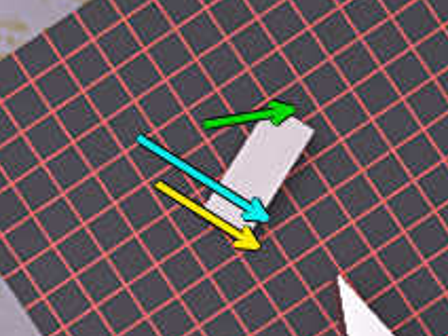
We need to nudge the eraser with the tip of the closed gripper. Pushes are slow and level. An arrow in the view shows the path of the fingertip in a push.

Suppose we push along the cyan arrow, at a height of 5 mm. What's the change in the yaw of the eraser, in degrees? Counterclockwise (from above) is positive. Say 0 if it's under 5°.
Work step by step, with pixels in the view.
The push goes from (140, 139) to (264, 217).
In the view, it goes mostly right.
The center of mass is at (257, 173).
The push's line passes below the center of mass.
Pushing right, below the center of mass, turns it counterclockwise.
Answer: 49
